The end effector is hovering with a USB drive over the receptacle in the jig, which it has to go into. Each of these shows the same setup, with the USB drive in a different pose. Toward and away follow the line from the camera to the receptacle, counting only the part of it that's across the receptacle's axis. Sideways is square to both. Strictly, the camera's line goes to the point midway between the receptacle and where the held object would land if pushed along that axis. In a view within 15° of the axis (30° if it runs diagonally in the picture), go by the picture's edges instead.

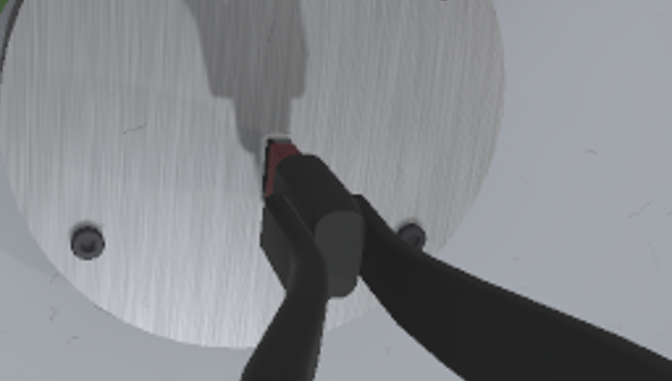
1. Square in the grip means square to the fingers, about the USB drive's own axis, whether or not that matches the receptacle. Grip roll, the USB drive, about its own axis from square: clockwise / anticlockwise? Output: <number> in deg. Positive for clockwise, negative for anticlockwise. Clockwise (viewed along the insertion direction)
0.0

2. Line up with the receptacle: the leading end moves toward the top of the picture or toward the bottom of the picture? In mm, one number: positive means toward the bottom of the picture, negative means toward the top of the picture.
0

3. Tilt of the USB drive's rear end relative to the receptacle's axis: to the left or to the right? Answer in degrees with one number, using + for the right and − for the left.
0.0

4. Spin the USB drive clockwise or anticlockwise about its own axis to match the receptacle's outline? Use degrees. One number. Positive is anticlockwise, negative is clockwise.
0.0

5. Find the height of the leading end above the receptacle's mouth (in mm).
2

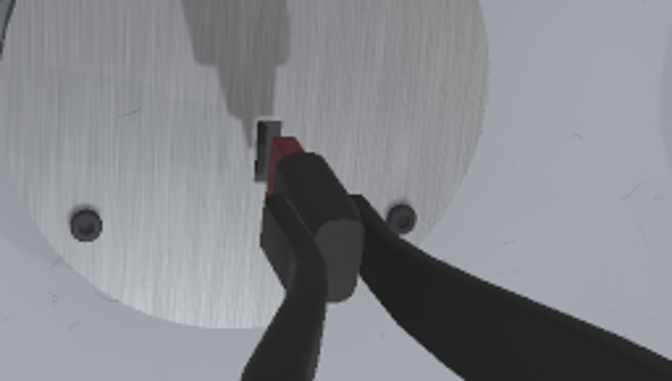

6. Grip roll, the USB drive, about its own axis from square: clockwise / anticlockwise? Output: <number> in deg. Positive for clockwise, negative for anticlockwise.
0.0

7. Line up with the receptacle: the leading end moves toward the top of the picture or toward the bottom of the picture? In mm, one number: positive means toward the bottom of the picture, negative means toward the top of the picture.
0

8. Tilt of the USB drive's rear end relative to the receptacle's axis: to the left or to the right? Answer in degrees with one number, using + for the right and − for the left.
0.0

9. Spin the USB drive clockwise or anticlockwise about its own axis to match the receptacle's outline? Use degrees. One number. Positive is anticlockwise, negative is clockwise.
0.6

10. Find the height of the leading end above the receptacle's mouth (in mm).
9

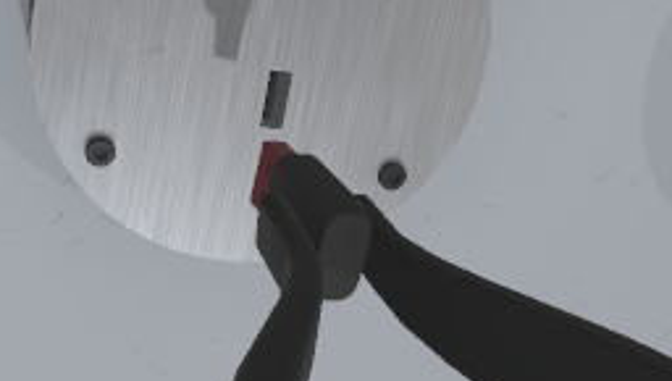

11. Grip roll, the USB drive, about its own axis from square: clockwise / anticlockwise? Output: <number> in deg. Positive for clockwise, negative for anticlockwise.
7.3

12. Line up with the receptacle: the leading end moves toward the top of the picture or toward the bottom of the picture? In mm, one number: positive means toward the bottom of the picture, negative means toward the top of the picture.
-5

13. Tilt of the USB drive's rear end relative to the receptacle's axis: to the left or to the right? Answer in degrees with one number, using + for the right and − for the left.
5.5

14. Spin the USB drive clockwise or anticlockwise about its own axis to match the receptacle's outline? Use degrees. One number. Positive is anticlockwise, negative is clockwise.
2.6

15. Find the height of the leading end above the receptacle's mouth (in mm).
24

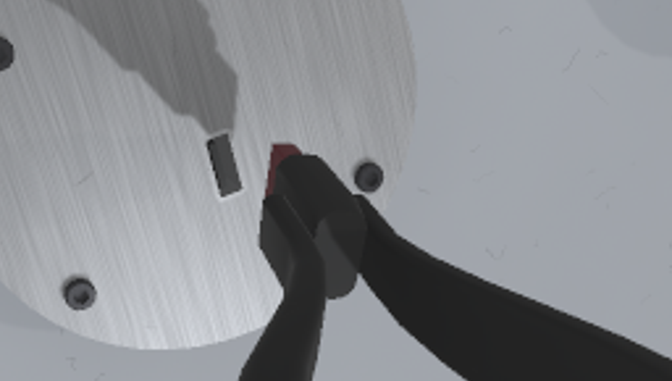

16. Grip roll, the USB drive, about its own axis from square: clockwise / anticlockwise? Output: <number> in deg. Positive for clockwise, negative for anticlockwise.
2.9

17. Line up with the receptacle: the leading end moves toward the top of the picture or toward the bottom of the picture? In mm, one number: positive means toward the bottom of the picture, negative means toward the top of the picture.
2

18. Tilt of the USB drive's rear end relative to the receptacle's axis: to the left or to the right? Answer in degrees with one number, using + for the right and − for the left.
-8.3

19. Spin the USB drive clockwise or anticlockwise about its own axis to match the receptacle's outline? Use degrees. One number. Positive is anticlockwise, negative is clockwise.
21.8

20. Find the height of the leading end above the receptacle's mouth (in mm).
14

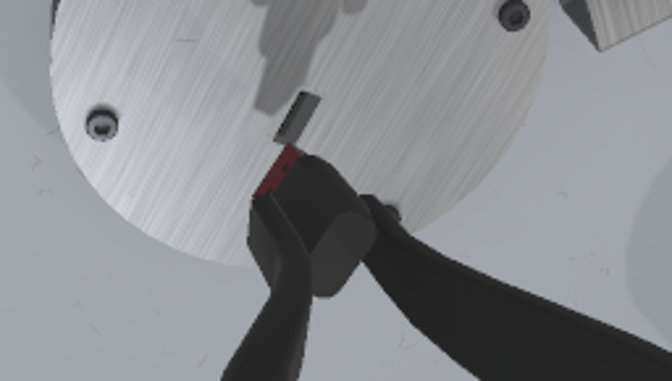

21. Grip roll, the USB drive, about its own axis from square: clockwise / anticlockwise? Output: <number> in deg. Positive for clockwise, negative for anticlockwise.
29.2

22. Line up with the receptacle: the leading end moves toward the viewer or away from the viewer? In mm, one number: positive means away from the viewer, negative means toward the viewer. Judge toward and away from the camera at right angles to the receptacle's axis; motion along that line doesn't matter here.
-2

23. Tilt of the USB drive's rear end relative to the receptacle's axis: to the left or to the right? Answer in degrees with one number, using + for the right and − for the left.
8.7

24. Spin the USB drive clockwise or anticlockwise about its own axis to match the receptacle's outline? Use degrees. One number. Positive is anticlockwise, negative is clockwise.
10.2

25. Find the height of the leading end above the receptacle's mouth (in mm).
12
